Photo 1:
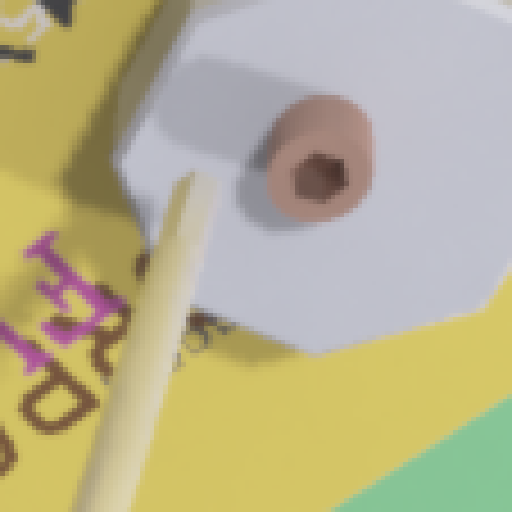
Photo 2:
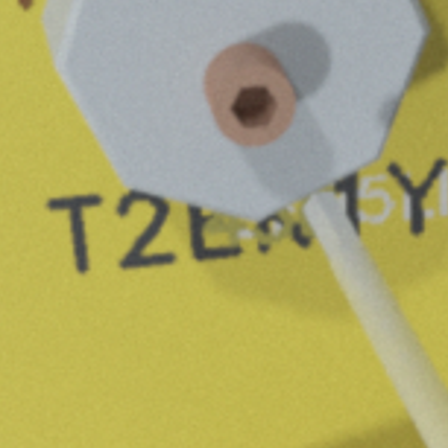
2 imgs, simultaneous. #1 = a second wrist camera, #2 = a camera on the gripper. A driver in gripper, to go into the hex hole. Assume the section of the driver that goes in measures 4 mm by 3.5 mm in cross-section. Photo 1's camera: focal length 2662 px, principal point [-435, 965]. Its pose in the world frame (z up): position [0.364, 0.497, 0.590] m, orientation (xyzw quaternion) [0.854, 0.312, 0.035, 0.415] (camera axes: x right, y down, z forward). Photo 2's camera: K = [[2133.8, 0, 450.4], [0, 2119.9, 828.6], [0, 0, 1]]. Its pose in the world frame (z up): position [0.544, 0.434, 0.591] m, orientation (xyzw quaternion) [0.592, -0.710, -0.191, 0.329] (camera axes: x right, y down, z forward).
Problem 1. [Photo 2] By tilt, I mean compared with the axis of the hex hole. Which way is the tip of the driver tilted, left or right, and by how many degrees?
Left, 3.1 degrees
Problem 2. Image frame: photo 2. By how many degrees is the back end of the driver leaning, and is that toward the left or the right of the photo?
3.1°, toward the right.
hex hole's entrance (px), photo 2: [254, 106]
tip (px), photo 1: [198, 190]
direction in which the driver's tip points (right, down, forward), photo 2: [-0.32, -0.70, 0.63]
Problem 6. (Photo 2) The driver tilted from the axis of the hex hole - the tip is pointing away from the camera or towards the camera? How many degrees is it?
towards, 6.1°
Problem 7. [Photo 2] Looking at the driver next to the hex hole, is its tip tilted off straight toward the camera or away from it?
Its tip is tilted off toward the camera.
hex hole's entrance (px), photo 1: [319, 178]
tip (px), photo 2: [321, 206]
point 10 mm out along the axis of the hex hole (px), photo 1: [317, 245]
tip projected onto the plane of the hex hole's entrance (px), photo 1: [201, 150]
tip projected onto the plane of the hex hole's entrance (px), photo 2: [309, 180]
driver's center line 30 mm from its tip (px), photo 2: [414, 375]
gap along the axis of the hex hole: 6 mm
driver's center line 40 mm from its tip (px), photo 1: [105, 490]
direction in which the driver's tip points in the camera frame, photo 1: [0.31, -0.72, 0.62]
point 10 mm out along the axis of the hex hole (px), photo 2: [272, 150]
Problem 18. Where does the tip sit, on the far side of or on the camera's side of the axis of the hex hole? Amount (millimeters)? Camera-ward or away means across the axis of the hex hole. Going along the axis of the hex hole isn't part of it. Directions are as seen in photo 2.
far side, 10 mm
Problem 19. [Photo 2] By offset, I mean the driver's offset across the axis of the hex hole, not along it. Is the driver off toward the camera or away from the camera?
away from the camera
